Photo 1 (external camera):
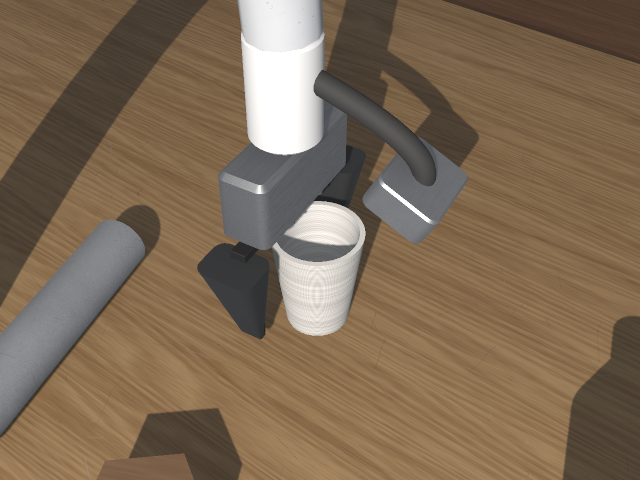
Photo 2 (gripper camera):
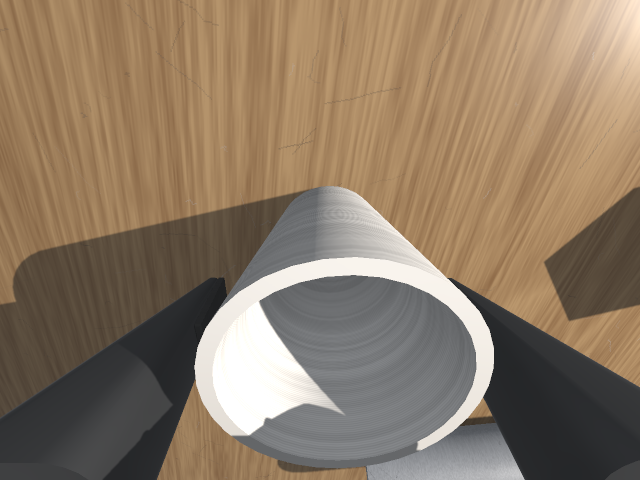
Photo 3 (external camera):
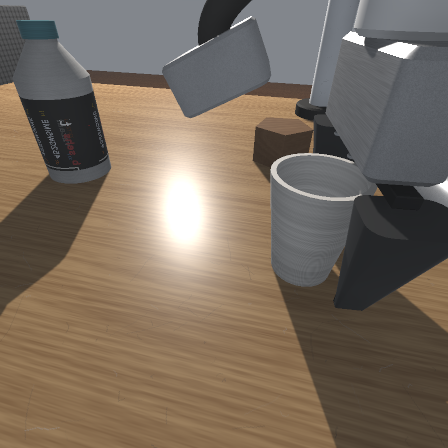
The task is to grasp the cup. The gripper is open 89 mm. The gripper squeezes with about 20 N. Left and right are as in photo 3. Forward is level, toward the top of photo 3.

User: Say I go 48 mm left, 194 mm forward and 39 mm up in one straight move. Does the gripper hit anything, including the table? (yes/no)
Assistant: yes
